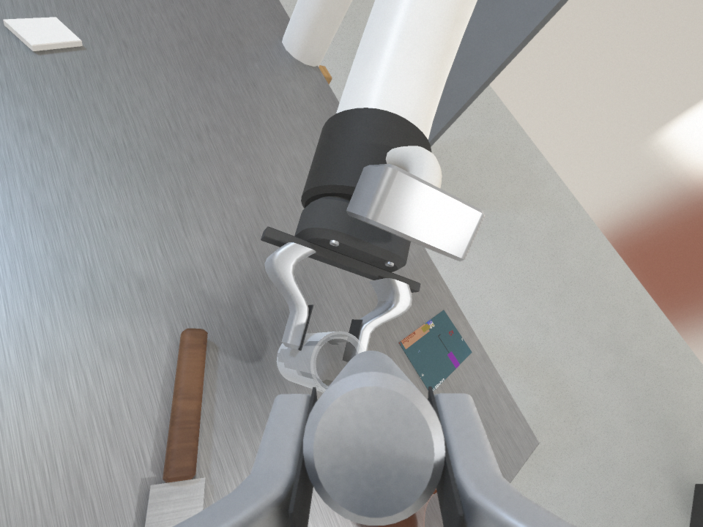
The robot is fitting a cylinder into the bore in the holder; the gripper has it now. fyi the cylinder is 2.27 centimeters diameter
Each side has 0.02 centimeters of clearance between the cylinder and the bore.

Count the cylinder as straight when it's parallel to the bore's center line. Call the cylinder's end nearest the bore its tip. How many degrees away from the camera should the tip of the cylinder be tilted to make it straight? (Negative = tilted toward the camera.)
-29°
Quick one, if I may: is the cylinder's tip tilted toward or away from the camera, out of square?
Away
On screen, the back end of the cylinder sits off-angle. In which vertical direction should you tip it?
Up
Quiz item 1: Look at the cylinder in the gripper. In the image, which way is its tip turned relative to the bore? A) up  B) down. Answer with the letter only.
A
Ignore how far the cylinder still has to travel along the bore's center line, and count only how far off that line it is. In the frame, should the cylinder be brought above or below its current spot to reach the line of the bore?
Above
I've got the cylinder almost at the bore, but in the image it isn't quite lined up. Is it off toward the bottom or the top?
bottom
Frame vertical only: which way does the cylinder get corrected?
Toward the top
